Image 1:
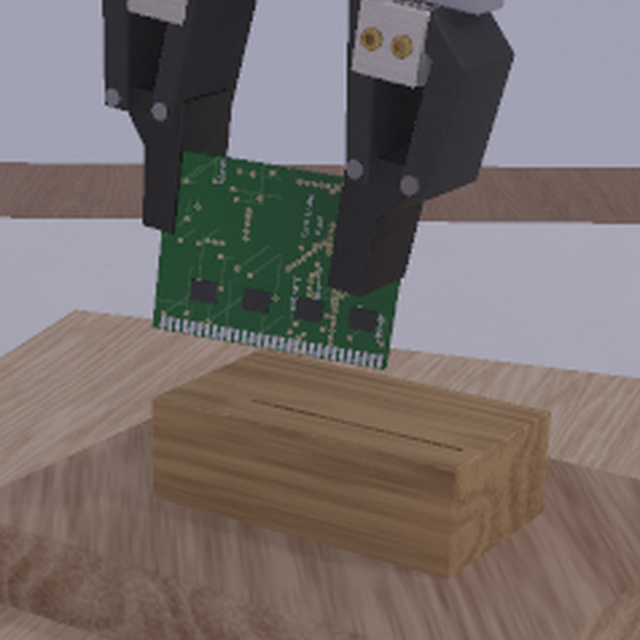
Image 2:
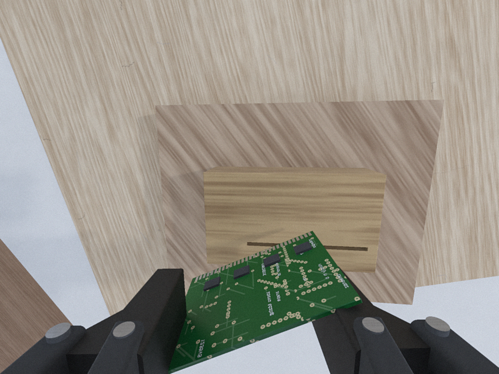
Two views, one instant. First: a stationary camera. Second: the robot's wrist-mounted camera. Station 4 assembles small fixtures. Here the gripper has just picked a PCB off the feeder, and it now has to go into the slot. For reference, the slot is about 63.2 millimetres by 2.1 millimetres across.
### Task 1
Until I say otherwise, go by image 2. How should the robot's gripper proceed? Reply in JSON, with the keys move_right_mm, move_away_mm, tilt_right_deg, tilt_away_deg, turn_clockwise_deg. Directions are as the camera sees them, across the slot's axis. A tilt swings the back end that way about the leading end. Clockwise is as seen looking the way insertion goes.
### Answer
{"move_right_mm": 27.1, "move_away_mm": 2.2, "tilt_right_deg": -7, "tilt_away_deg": 0, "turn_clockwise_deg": 23}
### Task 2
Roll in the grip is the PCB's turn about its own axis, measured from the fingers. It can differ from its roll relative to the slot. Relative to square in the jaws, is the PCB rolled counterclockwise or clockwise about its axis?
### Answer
counterclockwise
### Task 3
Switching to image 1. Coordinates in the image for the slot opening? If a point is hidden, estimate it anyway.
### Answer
[353, 424]
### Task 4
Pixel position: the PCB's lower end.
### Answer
[268, 348]
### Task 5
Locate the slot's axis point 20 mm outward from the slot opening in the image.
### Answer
[356, 349]
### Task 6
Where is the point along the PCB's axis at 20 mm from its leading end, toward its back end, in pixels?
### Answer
[277, 275]
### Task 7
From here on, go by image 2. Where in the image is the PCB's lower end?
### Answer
[252, 256]
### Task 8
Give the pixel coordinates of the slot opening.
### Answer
[305, 246]
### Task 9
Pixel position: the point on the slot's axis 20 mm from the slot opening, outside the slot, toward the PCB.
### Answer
[310, 266]
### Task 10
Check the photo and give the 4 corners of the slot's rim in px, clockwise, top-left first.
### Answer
[247, 242], [366, 247], [366, 251], [248, 245]
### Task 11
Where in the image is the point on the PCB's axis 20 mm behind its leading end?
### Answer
[253, 280]
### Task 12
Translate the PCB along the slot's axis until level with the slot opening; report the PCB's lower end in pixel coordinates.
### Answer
[254, 242]
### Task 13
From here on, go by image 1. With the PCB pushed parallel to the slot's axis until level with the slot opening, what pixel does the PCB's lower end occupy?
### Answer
[267, 402]
